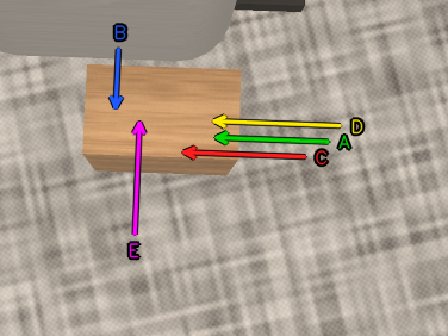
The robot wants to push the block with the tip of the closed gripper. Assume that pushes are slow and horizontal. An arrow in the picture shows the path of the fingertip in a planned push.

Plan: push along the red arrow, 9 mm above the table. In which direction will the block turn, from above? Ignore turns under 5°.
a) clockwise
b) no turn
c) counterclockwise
a
